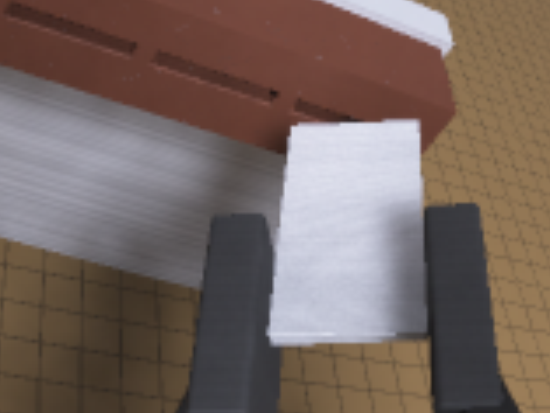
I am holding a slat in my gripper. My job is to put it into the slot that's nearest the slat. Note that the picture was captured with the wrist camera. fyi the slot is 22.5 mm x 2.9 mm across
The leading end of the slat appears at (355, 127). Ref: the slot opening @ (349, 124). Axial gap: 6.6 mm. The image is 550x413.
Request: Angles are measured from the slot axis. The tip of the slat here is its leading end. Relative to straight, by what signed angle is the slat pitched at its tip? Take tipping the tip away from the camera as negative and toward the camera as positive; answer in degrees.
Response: -3°

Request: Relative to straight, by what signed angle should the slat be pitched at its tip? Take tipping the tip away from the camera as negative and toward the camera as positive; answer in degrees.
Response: +3°

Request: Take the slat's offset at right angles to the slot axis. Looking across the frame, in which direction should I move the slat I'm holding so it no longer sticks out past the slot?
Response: To the left.

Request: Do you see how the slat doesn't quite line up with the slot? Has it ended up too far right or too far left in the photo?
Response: It's ended up too far right.

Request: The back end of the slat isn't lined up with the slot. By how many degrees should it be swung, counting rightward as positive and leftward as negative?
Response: +7°

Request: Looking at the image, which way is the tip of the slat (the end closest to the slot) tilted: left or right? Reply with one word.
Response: right

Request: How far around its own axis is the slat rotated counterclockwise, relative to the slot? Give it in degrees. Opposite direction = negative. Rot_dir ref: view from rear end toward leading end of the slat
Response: 34

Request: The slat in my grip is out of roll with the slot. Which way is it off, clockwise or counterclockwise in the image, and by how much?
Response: Counterclockwise, by 34°.

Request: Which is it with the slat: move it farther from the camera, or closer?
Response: Move it farther from the camera, 6 mm.

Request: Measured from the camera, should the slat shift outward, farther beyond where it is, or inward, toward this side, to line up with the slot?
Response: Outward

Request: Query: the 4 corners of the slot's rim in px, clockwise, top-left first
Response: (298, 100), (405, 137), (397, 147), (290, 111)

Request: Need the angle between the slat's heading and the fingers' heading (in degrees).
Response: 2

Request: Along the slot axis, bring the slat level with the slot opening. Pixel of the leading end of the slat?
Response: (351, 101)

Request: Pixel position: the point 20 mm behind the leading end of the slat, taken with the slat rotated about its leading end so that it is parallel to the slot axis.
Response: (367, 215)

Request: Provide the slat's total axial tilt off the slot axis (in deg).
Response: 7
